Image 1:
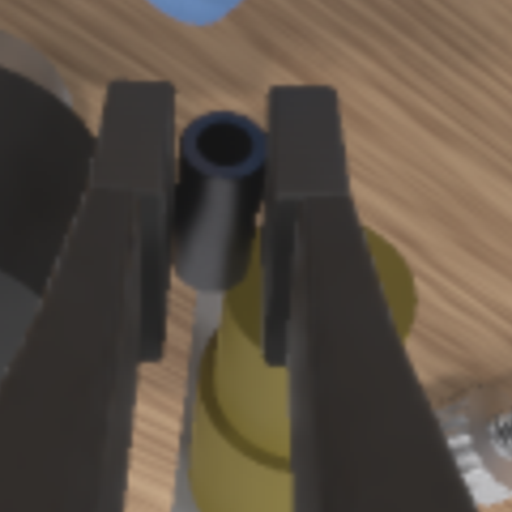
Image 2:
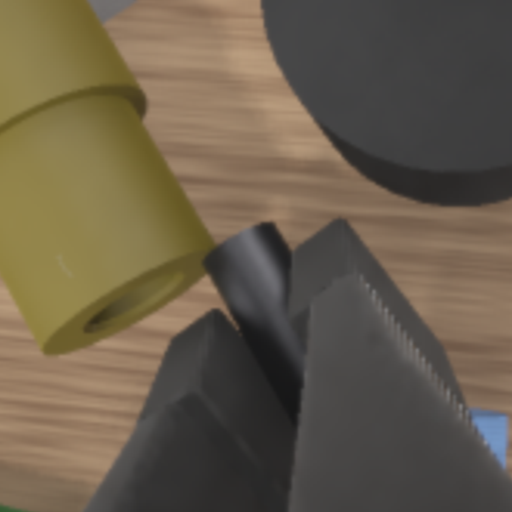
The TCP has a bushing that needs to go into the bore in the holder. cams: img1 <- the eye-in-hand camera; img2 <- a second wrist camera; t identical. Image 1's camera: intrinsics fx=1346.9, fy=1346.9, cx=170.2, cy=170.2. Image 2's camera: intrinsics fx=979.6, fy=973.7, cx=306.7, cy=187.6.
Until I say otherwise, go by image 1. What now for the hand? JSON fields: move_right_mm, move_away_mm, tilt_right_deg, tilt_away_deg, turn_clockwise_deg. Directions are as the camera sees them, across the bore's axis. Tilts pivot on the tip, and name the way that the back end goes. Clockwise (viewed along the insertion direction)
{"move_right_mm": 13.5, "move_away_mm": -1.6, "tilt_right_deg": -1, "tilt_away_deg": 2, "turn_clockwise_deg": 0}
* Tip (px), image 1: (210, 258)
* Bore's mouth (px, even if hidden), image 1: (321, 289)
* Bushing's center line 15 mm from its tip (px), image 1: (219, 183)
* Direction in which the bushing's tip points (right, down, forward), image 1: [-0.05, 0.60, 0.80]
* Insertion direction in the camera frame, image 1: [-0.04, 0.63, 0.77]
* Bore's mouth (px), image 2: (134, 303)
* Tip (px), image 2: (238, 244)
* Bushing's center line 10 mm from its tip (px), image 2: (282, 318)
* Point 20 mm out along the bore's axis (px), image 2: (223, 457)
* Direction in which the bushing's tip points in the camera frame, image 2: [-0.51, -0.83, 0.25]
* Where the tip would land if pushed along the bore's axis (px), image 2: (237, 241)
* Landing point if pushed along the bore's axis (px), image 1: (210, 259)
